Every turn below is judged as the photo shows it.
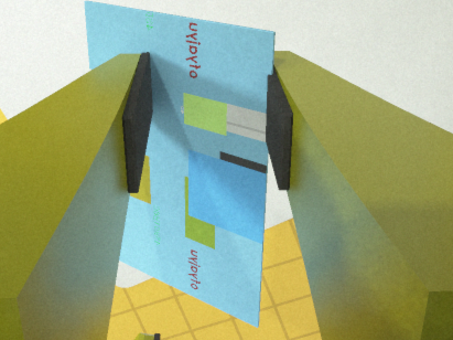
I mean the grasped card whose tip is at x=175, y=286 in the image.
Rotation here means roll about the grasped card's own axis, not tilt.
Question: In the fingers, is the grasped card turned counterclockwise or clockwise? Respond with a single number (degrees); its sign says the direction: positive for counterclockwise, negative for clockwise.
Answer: -30
